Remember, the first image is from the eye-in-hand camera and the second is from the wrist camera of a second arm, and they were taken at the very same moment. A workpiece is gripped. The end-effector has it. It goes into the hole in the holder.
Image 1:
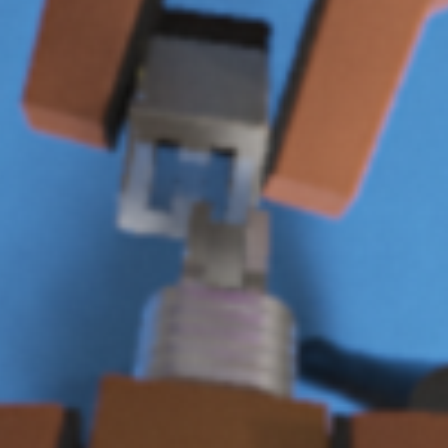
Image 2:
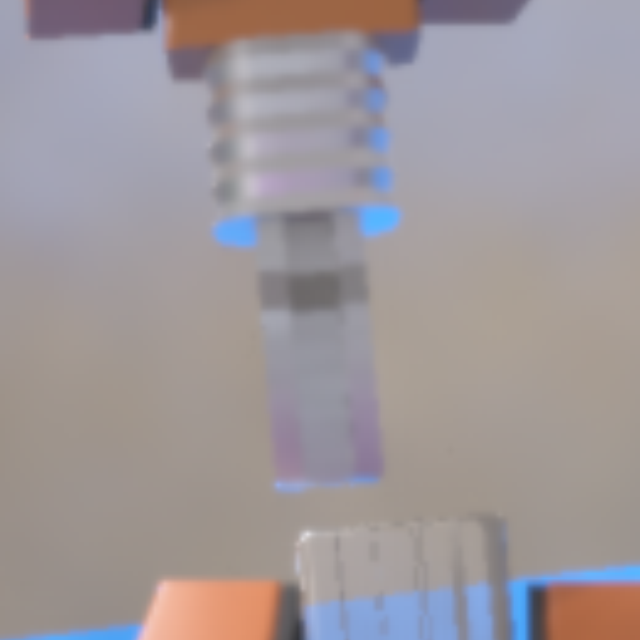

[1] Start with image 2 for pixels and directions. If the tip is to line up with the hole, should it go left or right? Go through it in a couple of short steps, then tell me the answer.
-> Tip at (328, 483), hole at (394, 524)
Gap along the axis ≈ 3.2 mm
Pushed straight in, it lands at (333, 531)
Its miss has a component of 61.5 px left
Scale that way ≈ 15.48 px/mm
Offset = 61.5 / 15.48 = 4.0 mm
So: Right

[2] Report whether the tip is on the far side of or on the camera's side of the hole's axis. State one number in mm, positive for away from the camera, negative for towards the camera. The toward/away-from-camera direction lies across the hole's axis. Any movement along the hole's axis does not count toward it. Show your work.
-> Image 2: tip at (328, 483), hole at (394, 524)
Image 1: tip at (225, 237), hole at (190, 180)
Let g be the gap along the axis, d the offset away from image 2's camera, and s the offset to the right in image 2
s ≈ -4.0 mm
In image 2 it looks 3.1 mm out along the axis: 1.0 g - 0.02 d = 3.1
In image 1 it looks 4.8 mm out along the axis: 0.45 g + 0.89 d - 0.05 s = 4.8
Solving: g = 3.2 mm, d = 3.6 mm
So: 3.6
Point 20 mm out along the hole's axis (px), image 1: (175, 293)
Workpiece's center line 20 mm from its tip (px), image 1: (215, 360)
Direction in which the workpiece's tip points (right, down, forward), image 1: [-0.01, -0.62, 0.78]
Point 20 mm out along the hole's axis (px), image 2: (366, 216)
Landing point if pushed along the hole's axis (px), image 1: (226, 221)
